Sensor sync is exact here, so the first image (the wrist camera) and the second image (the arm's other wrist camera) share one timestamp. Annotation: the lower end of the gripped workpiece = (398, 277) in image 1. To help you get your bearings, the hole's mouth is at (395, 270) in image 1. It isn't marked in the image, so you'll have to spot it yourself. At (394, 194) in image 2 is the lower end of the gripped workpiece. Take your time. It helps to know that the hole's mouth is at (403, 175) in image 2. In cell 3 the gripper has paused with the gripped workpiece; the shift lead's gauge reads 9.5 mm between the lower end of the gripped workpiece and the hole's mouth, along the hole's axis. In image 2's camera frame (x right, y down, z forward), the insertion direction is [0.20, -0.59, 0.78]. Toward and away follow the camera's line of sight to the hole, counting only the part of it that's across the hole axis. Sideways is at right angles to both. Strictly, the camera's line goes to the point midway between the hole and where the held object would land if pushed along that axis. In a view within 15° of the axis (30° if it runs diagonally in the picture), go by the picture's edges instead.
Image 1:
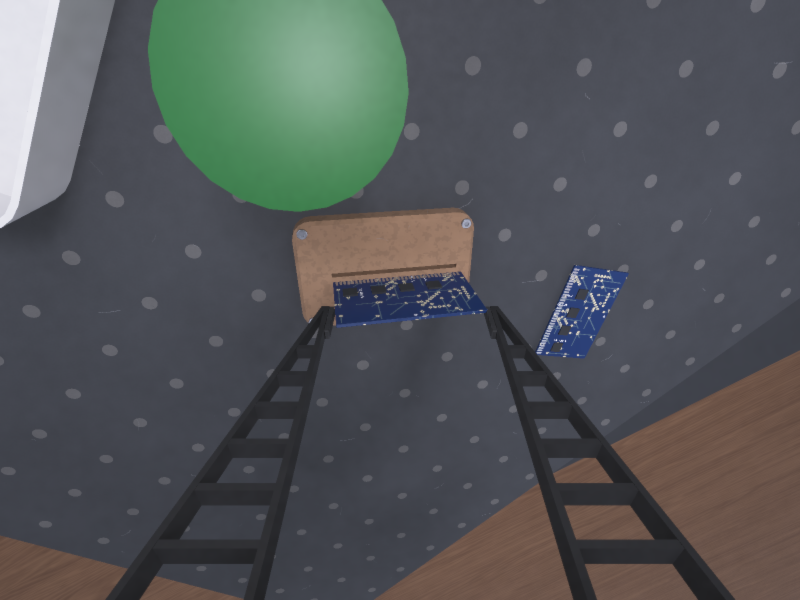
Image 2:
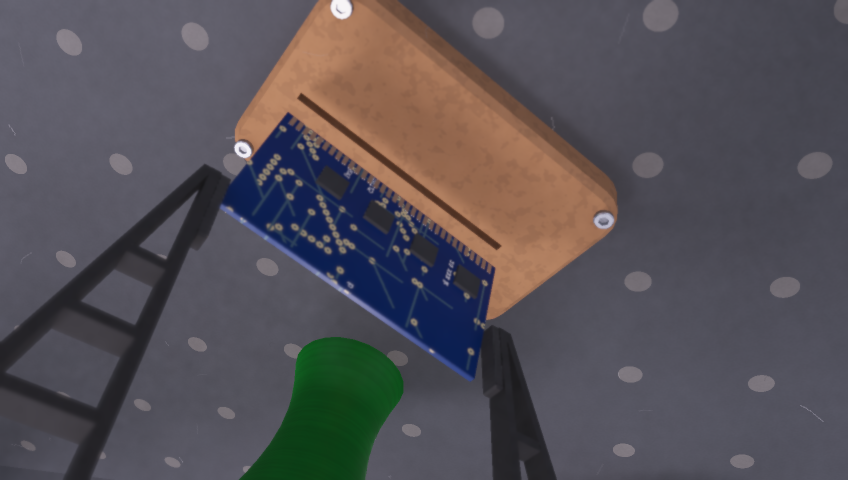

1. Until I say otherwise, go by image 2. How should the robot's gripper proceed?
It's lined up and straight, so push it straight in.

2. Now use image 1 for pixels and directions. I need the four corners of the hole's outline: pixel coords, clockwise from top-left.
(332, 273), (455, 263), (454, 267), (333, 277)

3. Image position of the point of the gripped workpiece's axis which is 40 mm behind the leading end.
(413, 318)

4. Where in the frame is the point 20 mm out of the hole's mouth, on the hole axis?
(401, 287)

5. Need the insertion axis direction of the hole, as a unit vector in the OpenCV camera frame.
[-0.17, -0.49, 0.85]

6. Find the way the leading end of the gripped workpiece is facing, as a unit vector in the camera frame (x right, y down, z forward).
[-0.17, -0.49, 0.85]

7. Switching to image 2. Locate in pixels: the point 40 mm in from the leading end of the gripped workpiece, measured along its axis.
(351, 294)

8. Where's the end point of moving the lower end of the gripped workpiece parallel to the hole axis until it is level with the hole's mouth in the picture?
(403, 175)

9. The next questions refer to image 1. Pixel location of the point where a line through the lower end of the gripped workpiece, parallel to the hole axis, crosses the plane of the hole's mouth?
(395, 270)

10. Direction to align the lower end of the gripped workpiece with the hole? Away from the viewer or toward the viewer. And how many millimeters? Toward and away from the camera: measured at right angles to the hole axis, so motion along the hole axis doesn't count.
away, 0.2 mm
